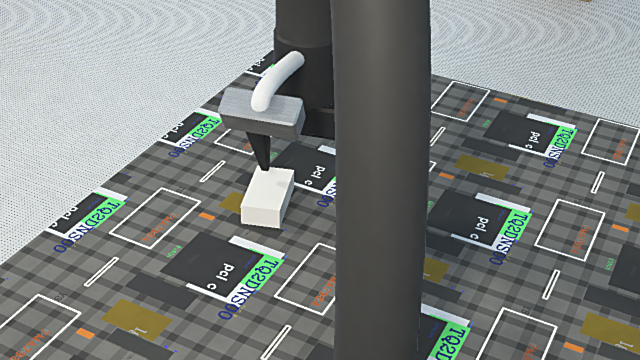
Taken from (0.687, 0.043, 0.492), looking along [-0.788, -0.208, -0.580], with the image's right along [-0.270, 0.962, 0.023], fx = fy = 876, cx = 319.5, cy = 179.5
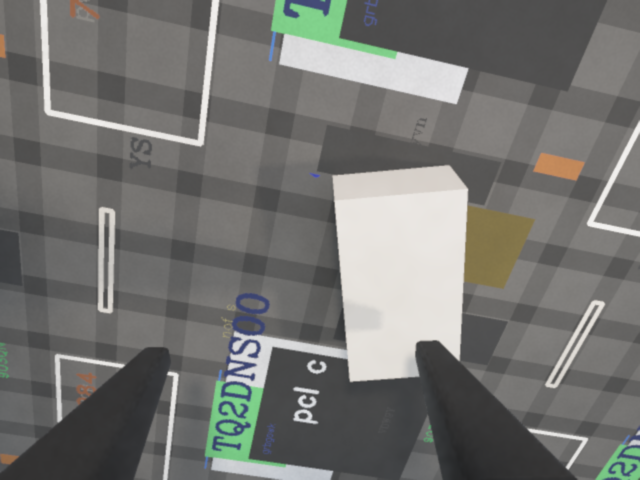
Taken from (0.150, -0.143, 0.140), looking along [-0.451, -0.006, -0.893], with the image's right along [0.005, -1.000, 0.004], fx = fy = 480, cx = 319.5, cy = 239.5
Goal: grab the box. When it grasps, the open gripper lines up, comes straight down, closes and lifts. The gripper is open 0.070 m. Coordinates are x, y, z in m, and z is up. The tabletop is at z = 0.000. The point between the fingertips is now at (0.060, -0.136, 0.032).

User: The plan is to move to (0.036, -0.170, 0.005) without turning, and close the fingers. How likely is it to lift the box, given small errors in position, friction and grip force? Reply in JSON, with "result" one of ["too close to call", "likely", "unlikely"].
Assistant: {"result": "too close to call"}
